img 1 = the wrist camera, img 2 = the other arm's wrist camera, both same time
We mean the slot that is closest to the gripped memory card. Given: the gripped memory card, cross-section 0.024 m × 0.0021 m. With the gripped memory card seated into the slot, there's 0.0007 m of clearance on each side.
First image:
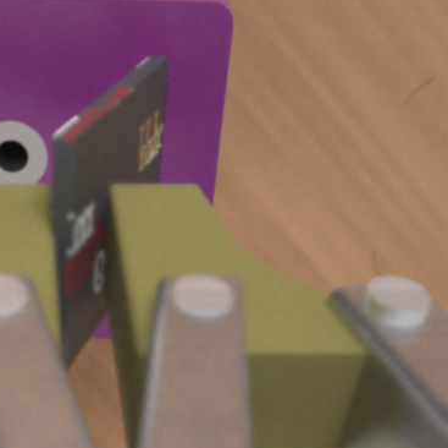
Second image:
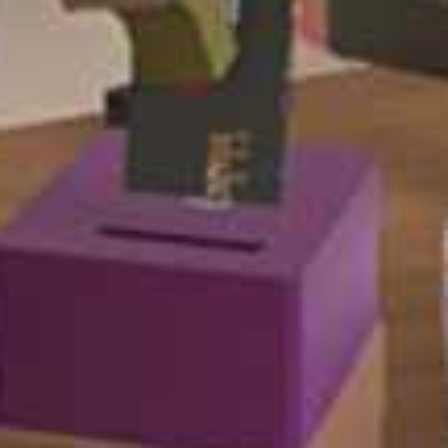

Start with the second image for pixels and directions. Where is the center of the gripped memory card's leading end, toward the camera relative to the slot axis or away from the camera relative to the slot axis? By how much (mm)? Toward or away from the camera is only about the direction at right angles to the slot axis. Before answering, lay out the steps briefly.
The second image: leading end at (202, 198), slot at (178, 239)
The first image: leading end at (152, 154), slot at (146, 164)
Let g be the gap along the axis, d the offset away from the second image's camera, and s the offset to the right in the second image
s ≈ 3.6 mm
In the second image it looks 5.9 mm out along the axis: 0.92 g + 0.39 d = 5.9
In the first image it looks 0.6 mm across the axis (right is positive): -0.94 d - 0.34 s = 0.6
Solving: g = 7.2 mm, d = -1.9 mm
Answer: toward, 1.9 mm
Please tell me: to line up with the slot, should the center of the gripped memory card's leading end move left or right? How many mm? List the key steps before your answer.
Leading end at (202, 198), slot at (178, 239)
Gap along the axis ≈ 7.2 mm
Pushed straight in, it lands at (202, 244)
Its miss has a component of 24.5 px right
Scale that way ≈ 6.78 px/mm
Offset = 24.5 / 6.78 = 3.6 mm
Answer: left, 3.6 mm
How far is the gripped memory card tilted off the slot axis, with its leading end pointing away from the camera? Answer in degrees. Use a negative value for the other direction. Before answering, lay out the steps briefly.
Leading end at (202, 198)
10 mm back along its center line: (206, 129)
If it were straight, that would be at (201, 133)
The difference has a component of 5.3 px away from the camera
At about 2.38 px/mm, that's 5.3 / 2.38 = 2.2 mm
Its rear end leans asin(2.2 / 10) = 13° that way, so its leading end points toward the camera
Answer: -13
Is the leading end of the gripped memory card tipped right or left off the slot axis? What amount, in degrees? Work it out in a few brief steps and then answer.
Leading end at (202, 198)
10 mm back along its center line: (206, 129)
If it were straight, that would be at (201, 133)
The difference has a component of 5.1 px right
At about 6.87 px/mm, that's 5.1 / 6.87 = 0.7 mm
Its rear end leans asin(0.7 / 10) = 4° that way, so its leading end points left
Answer: left, 4°
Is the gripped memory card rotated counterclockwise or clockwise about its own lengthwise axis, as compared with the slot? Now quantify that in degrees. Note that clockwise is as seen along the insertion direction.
0°
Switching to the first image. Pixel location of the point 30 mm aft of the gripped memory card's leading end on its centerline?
(67, 252)
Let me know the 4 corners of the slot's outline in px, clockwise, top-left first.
(139, 68), (168, 69), (152, 252), (126, 250)
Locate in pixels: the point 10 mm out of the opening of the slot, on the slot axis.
(143, 192)
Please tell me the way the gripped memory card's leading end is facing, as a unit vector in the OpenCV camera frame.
[0.40, -0.41, 0.82]
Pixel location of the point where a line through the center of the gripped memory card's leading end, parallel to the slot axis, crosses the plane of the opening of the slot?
(153, 135)
